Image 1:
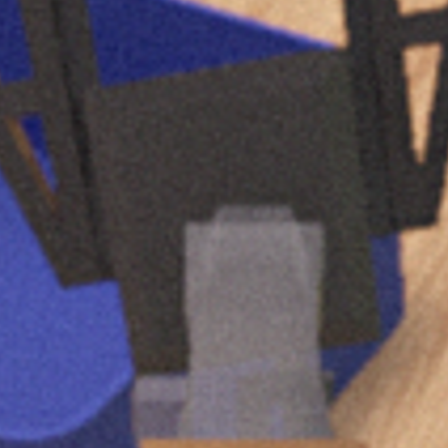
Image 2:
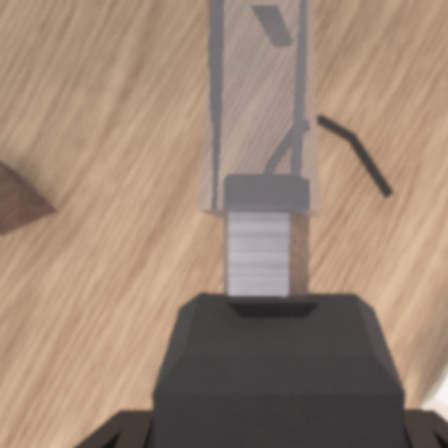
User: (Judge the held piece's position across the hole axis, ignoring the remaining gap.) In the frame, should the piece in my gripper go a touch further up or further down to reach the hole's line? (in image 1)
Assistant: down

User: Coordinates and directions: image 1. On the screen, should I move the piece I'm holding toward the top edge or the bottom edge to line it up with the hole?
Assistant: bottom

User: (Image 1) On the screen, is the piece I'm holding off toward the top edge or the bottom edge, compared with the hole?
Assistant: top

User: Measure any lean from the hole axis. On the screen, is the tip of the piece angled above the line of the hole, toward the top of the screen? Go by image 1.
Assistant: Yes

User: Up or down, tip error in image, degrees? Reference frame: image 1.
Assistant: Up 17°

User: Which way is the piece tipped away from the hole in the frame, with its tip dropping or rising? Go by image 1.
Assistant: rising

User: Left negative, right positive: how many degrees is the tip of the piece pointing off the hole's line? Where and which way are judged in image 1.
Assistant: -2°

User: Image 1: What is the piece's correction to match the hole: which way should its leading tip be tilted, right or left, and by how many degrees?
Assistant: Right, 2 degrees

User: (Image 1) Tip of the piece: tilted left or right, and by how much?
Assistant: Left by 2°

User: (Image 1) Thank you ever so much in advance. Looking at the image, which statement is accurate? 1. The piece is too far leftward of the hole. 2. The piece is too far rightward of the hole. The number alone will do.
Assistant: 2

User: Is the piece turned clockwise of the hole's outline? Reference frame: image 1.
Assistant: Yes.

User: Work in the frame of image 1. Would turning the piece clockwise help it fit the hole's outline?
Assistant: No.

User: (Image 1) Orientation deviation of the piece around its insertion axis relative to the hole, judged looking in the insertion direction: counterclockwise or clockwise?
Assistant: clockwise
